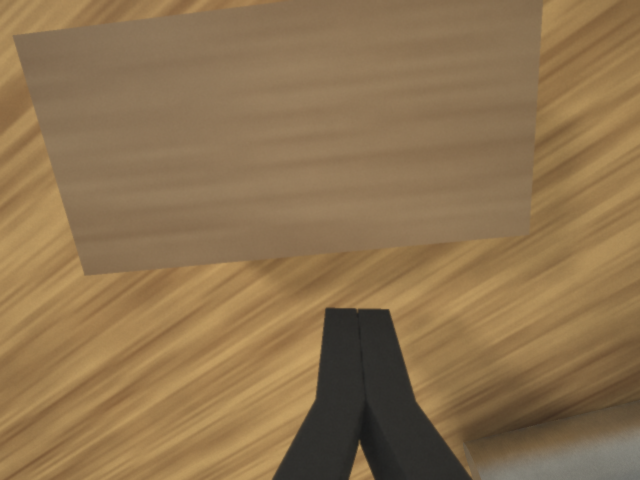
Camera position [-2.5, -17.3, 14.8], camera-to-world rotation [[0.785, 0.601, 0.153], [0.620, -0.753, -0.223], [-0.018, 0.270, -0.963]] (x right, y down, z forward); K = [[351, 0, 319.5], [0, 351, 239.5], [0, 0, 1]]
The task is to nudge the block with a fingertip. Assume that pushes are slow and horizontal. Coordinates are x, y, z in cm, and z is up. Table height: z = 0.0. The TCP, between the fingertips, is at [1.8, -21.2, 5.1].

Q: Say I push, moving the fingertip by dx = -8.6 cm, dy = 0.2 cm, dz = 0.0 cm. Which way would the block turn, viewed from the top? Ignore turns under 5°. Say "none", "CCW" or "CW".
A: CW

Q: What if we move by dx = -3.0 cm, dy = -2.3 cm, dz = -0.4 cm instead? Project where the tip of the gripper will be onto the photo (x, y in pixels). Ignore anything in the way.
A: [236, 325]

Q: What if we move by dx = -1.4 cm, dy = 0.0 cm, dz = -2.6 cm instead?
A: [320, 274]

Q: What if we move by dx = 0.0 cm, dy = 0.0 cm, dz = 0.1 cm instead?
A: [355, 334]

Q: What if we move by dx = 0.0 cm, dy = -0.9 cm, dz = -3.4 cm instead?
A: [334, 304]
